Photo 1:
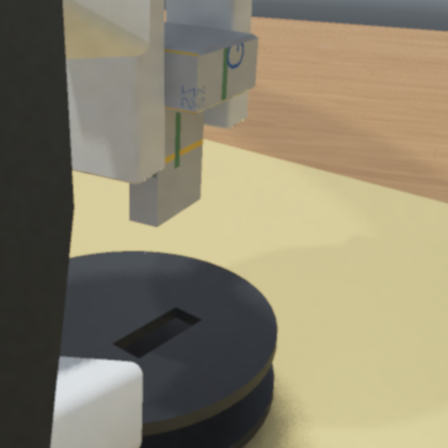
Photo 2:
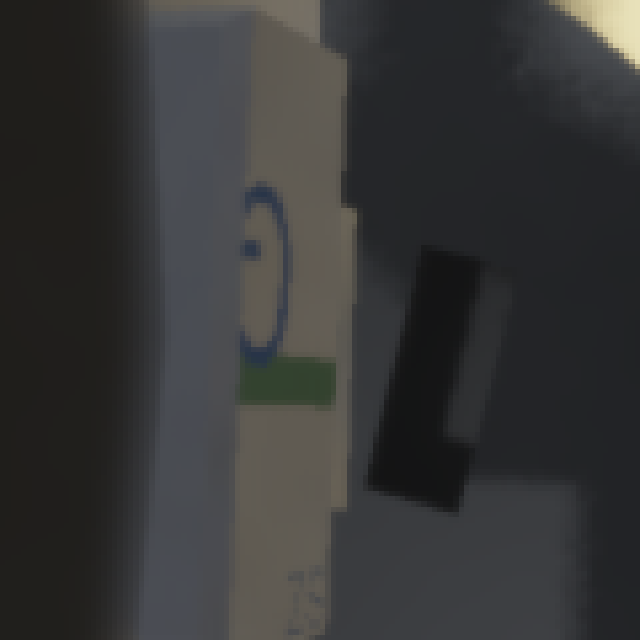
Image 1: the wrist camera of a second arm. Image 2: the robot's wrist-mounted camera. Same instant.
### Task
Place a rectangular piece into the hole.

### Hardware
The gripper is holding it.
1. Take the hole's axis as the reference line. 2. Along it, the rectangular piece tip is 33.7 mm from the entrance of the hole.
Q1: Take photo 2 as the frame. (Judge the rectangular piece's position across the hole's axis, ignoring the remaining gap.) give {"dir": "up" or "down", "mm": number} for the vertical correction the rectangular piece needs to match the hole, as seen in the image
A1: {"dir": "down", "mm": 2}
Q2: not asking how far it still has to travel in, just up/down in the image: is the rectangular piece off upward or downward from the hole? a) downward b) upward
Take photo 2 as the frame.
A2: b
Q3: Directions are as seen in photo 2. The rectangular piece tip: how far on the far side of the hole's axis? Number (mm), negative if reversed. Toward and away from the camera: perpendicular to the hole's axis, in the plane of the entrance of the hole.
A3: -1
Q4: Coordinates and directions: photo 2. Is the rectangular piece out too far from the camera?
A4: No
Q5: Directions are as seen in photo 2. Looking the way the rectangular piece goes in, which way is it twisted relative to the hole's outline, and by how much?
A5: Counterclockwise, 14°
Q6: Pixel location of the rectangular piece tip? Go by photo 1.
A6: (166, 209)
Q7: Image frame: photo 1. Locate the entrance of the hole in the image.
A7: (158, 331)
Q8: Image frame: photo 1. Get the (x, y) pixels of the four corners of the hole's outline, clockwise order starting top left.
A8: (111, 343), (175, 307), (202, 319), (138, 358)
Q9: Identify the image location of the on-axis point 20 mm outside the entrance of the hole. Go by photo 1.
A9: (157, 262)
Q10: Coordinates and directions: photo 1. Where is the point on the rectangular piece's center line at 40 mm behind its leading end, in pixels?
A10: (170, 42)
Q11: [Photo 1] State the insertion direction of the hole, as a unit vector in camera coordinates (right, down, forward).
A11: [-0.04, 0.92, 0.40]
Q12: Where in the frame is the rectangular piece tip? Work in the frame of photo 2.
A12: (302, 357)
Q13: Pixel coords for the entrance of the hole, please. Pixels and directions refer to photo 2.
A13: (440, 379)
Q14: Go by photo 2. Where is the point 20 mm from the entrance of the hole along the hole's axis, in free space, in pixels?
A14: (358, 384)
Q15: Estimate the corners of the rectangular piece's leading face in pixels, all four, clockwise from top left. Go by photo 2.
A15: (260, 211), (356, 210), (346, 508), (249, 503)
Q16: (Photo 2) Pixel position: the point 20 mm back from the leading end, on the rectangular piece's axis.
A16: (167, 345)
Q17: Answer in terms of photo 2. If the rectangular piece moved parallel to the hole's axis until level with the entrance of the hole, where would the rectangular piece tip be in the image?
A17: (452, 356)
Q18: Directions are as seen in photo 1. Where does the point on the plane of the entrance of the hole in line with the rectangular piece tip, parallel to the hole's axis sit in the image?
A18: (166, 328)
